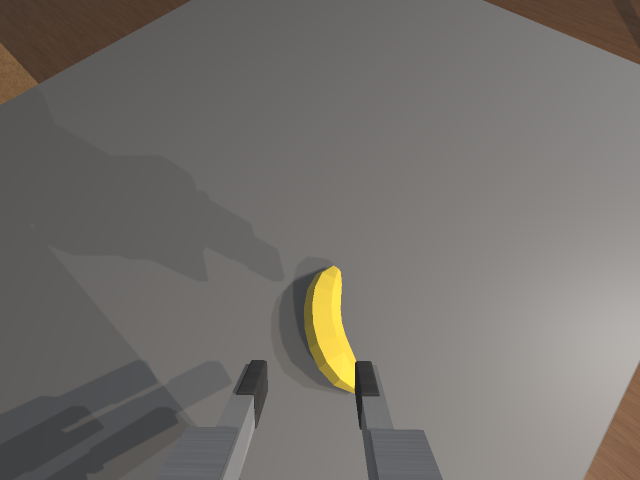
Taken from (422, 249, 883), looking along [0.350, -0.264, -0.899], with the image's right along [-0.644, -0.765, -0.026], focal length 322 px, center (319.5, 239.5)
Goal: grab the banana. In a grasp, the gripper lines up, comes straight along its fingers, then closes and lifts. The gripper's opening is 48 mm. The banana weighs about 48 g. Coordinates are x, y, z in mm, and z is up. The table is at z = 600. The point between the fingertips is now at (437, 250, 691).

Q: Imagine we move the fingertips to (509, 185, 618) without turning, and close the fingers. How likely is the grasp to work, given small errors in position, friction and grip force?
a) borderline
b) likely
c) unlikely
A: c

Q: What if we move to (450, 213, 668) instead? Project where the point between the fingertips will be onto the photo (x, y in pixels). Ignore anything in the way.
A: (342, 322)

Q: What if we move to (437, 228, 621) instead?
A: (337, 361)

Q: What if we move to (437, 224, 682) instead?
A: (345, 347)

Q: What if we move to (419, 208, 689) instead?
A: (387, 350)
